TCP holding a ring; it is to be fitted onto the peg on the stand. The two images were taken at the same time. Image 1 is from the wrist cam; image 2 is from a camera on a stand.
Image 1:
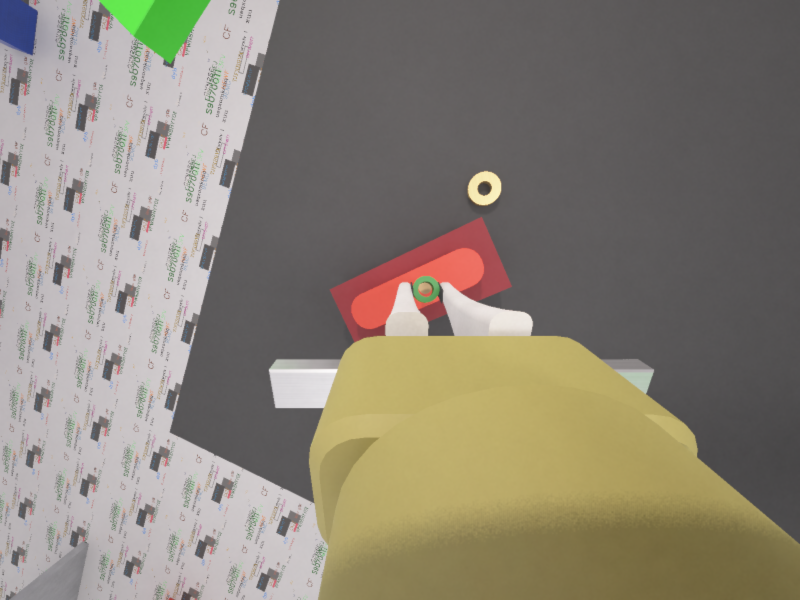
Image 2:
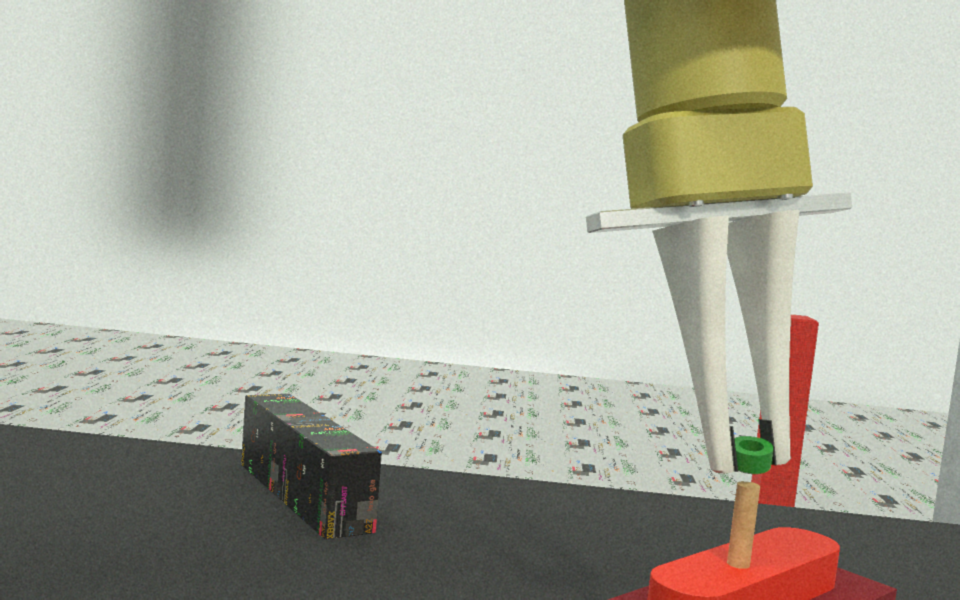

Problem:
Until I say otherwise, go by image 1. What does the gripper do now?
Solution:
Tilt the ring's rear end 8 deg left and 10 deg down in the image, pivoting on its leading end. Shift the ring 0.9 mm up in the image. Then guide it straight on.
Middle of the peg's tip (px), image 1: (425, 287)
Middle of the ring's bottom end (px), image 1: (424, 290)
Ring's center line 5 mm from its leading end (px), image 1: (425, 289)
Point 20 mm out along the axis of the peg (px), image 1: (423, 290)
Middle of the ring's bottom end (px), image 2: (749, 464)
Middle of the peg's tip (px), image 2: (748, 484)
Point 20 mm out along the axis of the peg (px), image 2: (755, 428)
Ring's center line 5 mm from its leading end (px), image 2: (750, 451)
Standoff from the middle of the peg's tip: 6.9 mm
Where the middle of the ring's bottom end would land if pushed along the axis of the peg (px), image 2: (746, 483)
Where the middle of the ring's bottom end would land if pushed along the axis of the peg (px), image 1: (425, 288)
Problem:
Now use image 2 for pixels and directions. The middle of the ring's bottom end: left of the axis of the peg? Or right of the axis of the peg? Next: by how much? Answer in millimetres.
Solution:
Left, 0.6 mm
